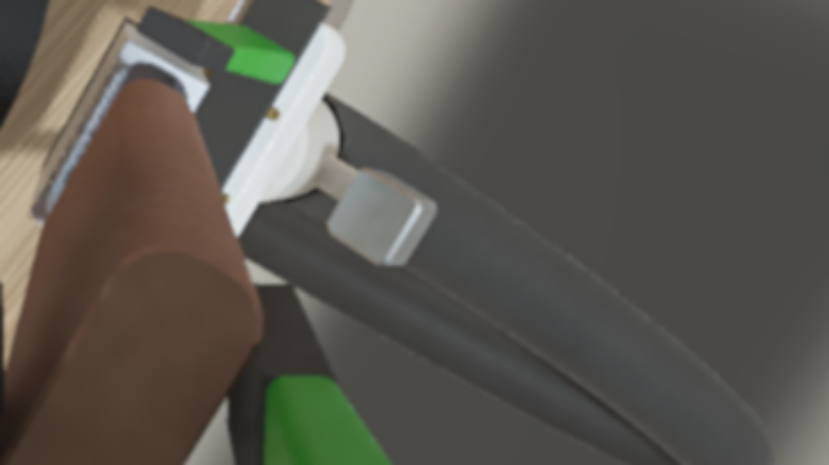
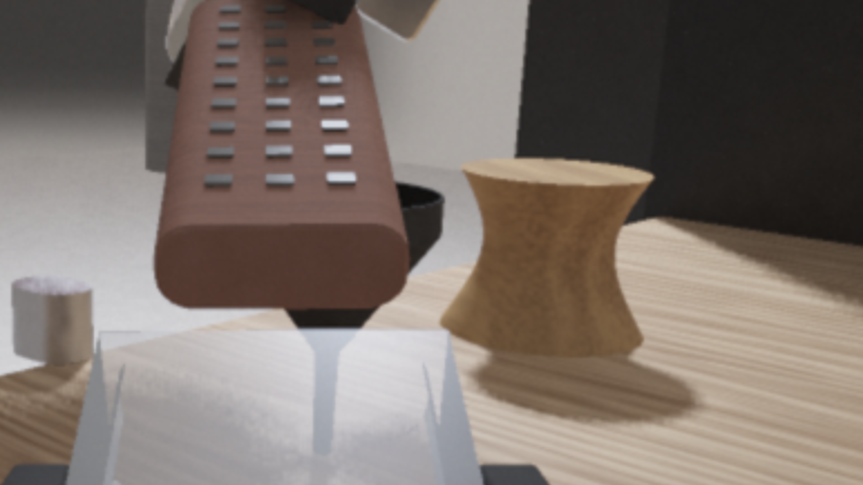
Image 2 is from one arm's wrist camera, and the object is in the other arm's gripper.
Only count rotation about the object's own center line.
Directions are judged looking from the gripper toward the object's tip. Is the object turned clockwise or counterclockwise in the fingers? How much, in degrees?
Clockwise, 29°
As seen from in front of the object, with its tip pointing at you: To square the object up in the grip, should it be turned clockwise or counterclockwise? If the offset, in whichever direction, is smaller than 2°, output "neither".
Clockwise
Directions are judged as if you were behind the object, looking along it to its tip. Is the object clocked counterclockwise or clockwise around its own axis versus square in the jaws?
Clockwise
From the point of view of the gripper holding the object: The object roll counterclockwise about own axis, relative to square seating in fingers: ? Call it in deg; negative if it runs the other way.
-29
